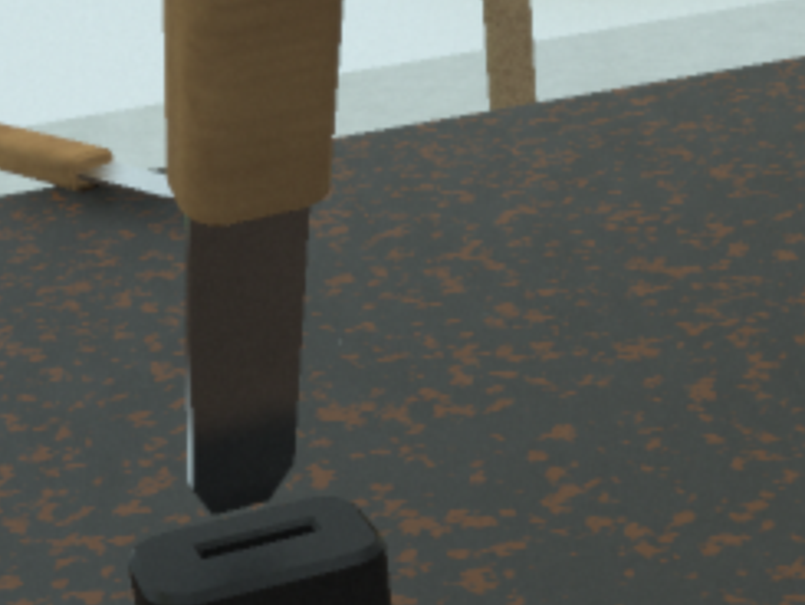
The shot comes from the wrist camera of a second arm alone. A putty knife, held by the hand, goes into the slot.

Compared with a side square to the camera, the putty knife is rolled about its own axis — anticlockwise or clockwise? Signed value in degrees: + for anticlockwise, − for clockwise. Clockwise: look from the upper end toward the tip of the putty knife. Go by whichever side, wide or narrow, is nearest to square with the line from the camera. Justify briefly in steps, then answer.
Across its tip, its midline runs from (211, 512) to (268, 498)
Square to the camera, that would run from (210, 504) to (269, 506)
So it's rolled about 20° anticlockwise
So: 20
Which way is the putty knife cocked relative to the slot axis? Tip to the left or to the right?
left
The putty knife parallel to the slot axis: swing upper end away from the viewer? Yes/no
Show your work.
If it were straight, the putty knife would be seen about 64° from end-on
It's seen about 39° from end-on
Its upper end leans 64 - 39 = 25° toward the viewer, so its tip points away from the viewer
So: yes
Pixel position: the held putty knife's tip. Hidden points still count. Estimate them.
(240, 505)
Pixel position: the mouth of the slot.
(258, 537)
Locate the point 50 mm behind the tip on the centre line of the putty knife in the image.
(246, 259)
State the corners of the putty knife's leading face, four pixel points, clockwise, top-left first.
(210, 510), (266, 495), (269, 500), (213, 515)
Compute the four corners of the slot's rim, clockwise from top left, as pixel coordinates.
(199, 545), (308, 519), (316, 528), (206, 556)
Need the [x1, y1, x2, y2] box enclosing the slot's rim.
[199, 519, 316, 556]
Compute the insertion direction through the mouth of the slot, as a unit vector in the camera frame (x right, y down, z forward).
[0.10, 0.90, 0.43]
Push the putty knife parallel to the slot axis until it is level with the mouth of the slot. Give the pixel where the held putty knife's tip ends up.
(244, 537)
